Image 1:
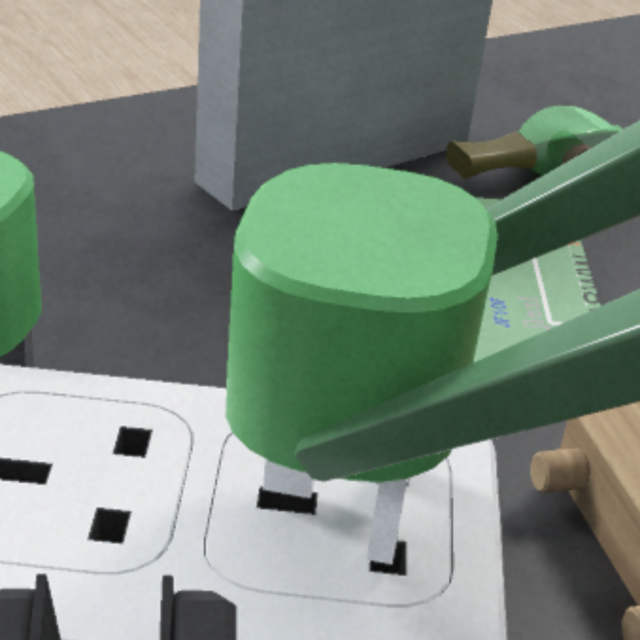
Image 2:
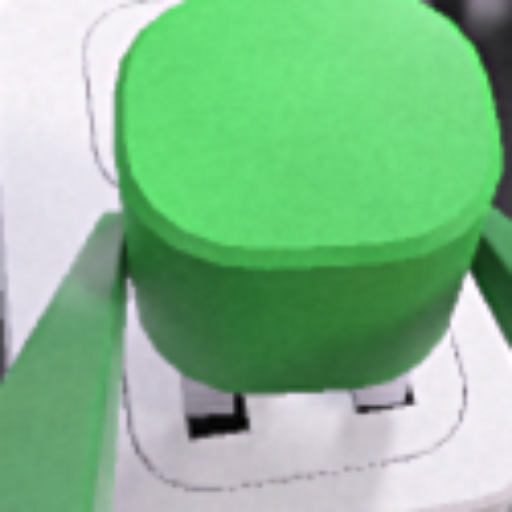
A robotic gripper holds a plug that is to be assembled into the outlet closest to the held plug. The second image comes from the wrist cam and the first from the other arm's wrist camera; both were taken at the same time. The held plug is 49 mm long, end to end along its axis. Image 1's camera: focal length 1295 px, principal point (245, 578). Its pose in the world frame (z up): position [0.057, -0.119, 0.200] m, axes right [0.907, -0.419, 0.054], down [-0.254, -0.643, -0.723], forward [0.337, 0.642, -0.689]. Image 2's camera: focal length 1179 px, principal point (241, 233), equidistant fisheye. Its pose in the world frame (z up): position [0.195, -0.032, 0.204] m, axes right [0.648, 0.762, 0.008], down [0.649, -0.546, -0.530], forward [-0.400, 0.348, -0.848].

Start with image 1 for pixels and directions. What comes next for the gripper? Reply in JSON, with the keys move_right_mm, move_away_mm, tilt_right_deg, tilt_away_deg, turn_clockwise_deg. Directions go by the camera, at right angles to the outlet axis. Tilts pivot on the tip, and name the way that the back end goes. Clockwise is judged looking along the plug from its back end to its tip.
{"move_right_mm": 0.0, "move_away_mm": 0.0, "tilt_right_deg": 0, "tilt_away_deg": 0, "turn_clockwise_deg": -6}
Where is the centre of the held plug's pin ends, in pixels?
(333, 496)
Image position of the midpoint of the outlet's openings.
(332, 505)
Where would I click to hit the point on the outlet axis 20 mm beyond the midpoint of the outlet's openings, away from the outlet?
(345, 406)
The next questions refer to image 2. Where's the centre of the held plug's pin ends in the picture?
(286, 332)
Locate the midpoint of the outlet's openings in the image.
(286, 338)
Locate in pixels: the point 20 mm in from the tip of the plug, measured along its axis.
(293, 255)
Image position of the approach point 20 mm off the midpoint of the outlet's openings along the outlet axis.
(293, 263)
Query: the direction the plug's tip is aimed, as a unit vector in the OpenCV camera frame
[-0.01, 0.53, 0.85]
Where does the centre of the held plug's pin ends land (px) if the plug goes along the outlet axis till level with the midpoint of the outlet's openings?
(286, 338)
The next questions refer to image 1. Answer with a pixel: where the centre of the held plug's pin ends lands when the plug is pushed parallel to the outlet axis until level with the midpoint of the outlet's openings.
(332, 505)
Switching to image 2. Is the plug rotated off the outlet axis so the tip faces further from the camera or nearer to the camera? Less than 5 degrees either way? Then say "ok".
ok
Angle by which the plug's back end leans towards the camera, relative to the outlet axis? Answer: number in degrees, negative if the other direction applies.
0
